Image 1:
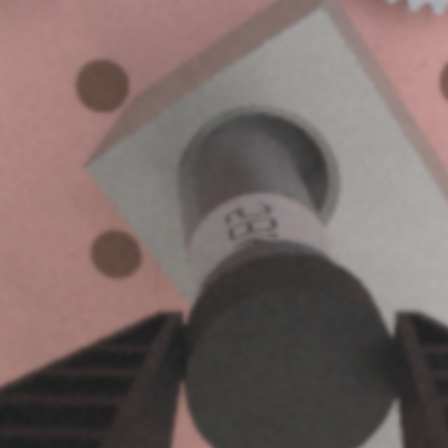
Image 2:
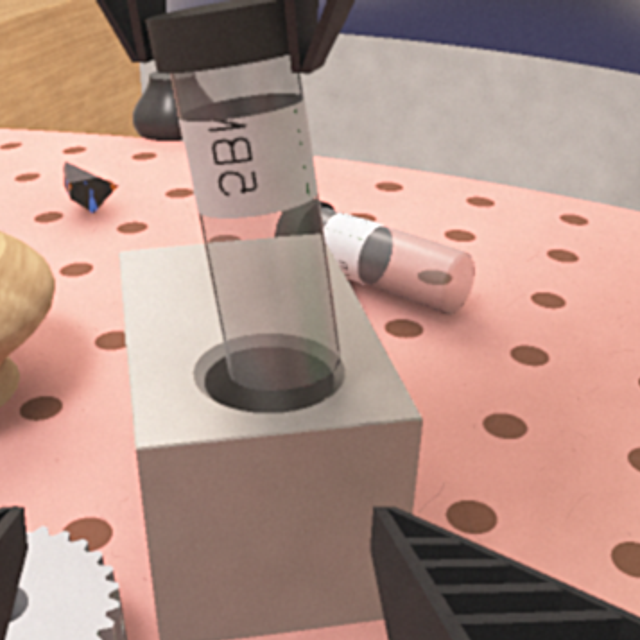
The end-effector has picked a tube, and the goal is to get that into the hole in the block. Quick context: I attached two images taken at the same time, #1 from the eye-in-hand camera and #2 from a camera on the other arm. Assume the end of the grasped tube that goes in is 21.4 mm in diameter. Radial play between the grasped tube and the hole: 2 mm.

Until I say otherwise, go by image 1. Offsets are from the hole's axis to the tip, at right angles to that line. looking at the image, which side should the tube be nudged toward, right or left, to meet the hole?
right
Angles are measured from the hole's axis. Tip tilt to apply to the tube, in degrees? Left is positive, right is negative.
-10°
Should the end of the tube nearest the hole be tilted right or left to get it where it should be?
right
